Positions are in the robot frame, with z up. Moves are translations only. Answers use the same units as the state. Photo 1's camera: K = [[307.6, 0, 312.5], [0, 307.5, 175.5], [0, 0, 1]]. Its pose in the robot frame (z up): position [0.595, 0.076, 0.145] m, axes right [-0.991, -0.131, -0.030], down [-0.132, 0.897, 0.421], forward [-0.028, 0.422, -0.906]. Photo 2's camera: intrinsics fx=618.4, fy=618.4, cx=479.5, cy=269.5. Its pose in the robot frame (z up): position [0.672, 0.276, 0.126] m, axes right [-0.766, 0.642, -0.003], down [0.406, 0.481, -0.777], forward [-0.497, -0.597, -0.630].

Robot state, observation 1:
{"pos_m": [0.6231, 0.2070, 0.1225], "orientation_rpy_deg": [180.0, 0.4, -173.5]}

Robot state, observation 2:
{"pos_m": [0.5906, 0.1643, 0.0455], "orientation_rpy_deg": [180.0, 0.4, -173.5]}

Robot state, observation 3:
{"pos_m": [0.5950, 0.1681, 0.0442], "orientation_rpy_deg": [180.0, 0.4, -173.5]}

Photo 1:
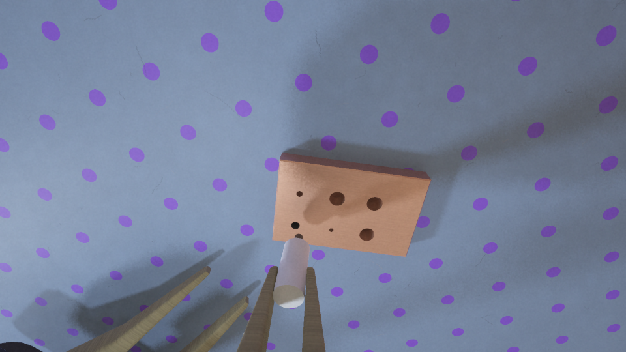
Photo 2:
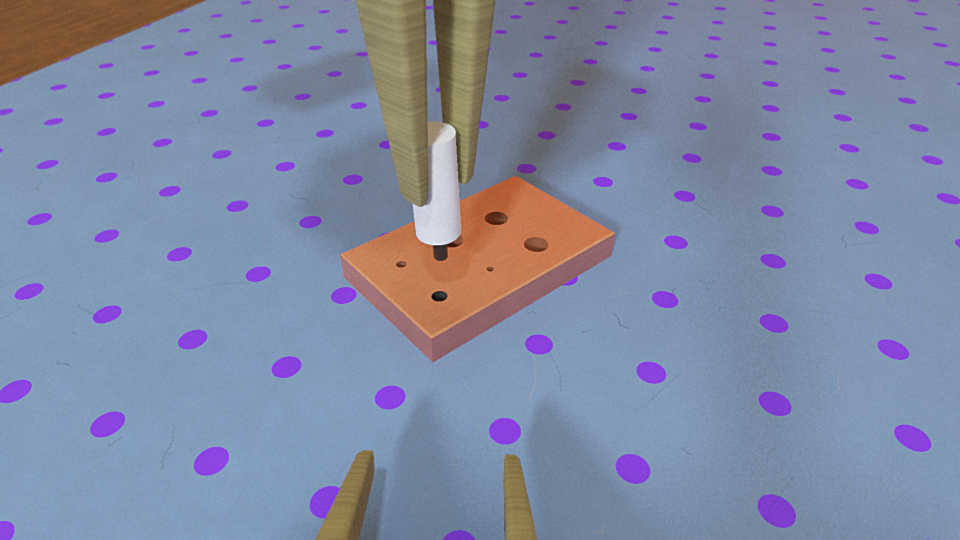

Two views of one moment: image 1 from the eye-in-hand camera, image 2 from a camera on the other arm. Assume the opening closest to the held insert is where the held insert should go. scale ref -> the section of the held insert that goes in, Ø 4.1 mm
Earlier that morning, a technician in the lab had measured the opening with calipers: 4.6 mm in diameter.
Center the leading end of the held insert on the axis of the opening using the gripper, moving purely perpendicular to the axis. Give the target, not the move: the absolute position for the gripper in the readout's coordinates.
[0.5975, 0.1699, 0.0442]
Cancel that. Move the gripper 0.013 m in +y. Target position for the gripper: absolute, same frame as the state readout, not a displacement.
[0.5950, 0.1811, 0.0442]
